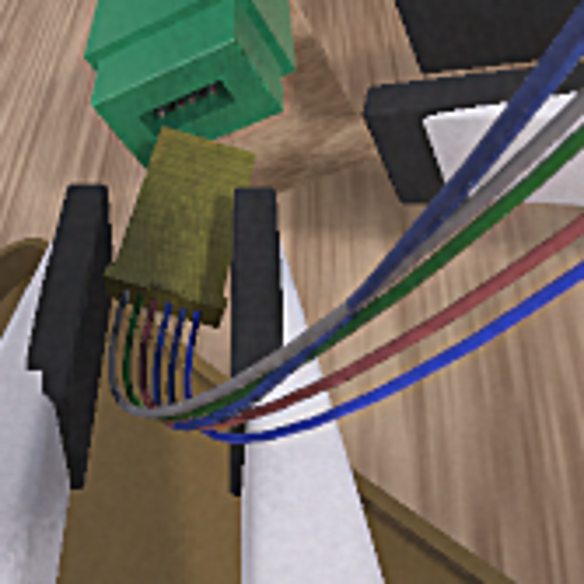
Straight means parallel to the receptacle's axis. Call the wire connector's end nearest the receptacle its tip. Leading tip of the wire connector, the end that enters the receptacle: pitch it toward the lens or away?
Away
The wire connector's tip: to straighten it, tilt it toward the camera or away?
Away, by 4°.
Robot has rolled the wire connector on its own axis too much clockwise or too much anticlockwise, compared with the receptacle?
clockwise
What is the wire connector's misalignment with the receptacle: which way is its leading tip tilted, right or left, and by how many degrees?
Right, 10 degrees
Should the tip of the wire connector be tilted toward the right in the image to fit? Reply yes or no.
no
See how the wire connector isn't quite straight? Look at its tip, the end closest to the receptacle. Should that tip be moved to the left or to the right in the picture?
Left
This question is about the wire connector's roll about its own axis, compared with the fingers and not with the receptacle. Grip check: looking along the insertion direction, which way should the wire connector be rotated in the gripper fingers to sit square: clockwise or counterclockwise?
Counterclockwise
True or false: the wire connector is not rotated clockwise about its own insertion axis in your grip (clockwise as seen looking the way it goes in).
False
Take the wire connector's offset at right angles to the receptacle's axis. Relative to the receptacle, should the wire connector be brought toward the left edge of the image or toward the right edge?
It should be brought toward the left edge.
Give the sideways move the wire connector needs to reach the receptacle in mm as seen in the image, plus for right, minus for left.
-3.7 mm
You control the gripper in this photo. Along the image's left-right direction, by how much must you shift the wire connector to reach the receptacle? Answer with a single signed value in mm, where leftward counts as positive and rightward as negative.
+3.7 mm
